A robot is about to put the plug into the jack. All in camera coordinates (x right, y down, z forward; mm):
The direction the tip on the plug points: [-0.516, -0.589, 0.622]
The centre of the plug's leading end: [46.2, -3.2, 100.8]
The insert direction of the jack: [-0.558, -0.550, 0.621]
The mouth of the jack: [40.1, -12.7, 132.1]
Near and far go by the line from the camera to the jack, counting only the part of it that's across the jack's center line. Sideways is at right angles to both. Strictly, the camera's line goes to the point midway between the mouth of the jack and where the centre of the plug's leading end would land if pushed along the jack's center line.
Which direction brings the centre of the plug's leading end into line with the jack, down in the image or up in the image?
Down

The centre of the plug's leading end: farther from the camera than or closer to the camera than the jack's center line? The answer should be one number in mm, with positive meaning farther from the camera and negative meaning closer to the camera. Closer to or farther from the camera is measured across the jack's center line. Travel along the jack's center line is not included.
-18

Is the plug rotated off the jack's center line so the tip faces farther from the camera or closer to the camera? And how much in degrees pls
Farther, 1°

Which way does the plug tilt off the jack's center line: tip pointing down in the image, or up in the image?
Up
